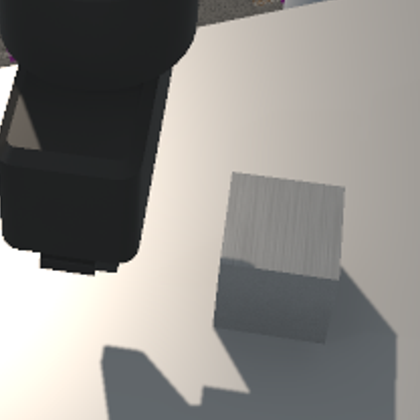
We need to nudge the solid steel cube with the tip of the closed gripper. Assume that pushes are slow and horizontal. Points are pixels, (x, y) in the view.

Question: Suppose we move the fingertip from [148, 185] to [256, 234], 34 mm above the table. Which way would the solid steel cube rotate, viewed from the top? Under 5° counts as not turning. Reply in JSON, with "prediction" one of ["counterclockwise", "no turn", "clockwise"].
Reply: {"prediction": "no turn"}
